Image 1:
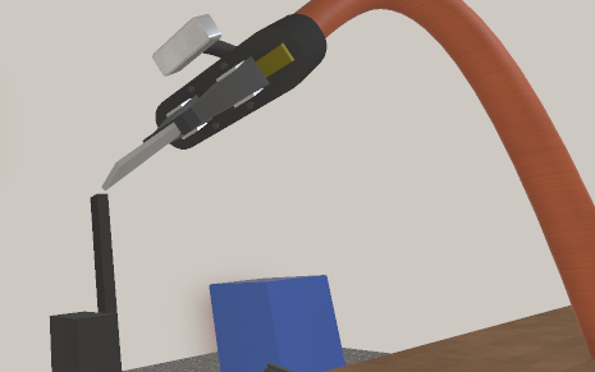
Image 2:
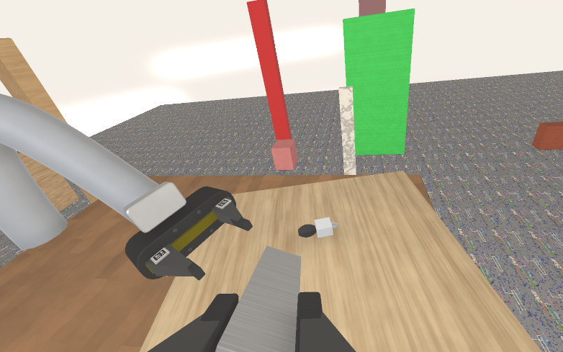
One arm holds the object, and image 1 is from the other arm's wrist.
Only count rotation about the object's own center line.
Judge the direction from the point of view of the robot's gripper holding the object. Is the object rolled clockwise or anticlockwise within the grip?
clockwise

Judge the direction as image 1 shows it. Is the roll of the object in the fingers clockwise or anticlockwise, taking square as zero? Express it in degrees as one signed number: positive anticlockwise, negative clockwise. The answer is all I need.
18
